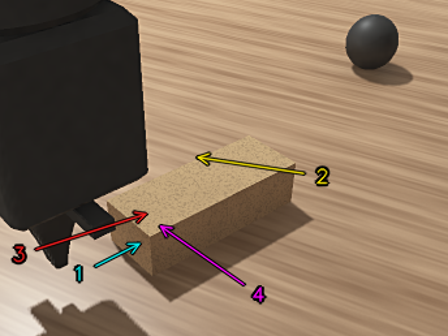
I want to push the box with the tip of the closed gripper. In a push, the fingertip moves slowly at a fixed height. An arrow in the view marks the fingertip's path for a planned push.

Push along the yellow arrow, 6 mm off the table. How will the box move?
It slides, and turns counterclockwise by about 30° (seen from above).
